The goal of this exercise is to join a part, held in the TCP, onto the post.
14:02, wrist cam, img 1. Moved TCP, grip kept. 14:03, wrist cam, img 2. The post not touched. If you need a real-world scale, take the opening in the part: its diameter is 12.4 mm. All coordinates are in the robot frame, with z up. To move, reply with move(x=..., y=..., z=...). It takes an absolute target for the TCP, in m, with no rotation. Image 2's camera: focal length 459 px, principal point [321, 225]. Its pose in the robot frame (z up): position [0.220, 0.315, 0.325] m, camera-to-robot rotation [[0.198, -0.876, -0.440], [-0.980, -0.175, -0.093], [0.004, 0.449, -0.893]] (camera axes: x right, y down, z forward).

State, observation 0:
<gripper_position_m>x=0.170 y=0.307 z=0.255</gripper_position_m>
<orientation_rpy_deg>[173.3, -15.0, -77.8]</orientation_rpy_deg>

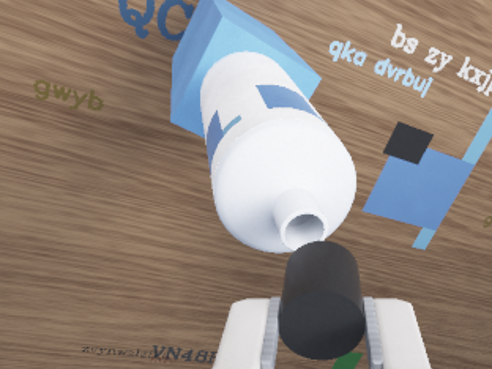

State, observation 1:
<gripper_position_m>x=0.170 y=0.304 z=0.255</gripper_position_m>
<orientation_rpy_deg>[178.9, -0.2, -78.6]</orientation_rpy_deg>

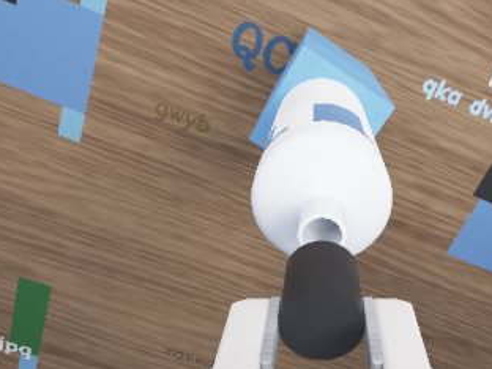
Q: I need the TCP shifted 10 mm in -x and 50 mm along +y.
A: move(x=0.160, y=0.354, z=0.255)

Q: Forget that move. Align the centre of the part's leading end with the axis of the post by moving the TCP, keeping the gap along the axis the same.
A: move(x=0.170, y=0.304, z=0.255)
